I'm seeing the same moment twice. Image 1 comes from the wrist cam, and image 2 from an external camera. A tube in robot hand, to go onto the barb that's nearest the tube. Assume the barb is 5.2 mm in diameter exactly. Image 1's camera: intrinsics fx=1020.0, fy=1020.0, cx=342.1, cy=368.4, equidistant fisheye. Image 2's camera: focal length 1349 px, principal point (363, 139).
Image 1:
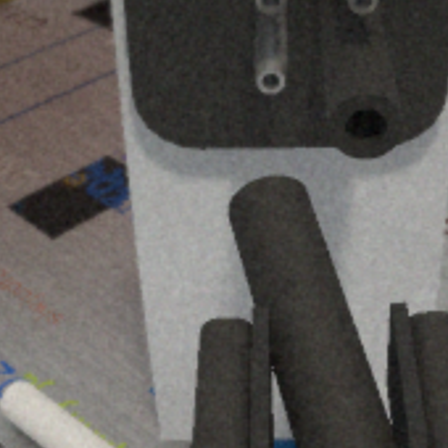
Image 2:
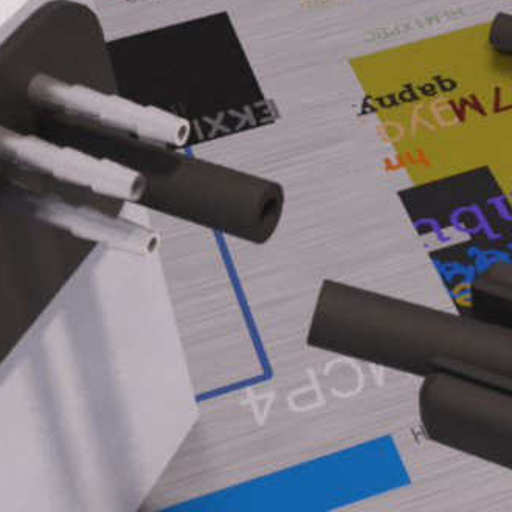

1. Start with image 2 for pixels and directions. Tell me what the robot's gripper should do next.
Swing the tube's back end 3° toward the bottom of the picture and 19° to the near side, pivoting on its leading end. Move the tube 1.5 mm toward the top of the picture and 1.5 mm to the near side. Then guide it straight on.
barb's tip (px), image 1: (271, 81)
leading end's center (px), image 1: (267, 202)
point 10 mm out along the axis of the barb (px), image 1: (270, 115)
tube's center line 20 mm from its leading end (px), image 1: (310, 334)
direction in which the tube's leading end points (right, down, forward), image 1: [-0.28, -0.81, 0.51]
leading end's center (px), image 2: (315, 311)
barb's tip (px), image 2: (152, 244)
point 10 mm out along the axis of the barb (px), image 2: (208, 263)
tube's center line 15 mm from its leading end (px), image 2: (413, 338)
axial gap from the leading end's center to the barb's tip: 28.1 mm
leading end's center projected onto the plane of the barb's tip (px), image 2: (153, 255)
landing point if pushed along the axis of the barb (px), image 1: (268, 94)
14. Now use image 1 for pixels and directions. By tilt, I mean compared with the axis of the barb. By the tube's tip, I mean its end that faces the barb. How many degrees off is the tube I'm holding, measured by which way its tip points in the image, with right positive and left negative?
-14°
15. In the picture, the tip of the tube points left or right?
left
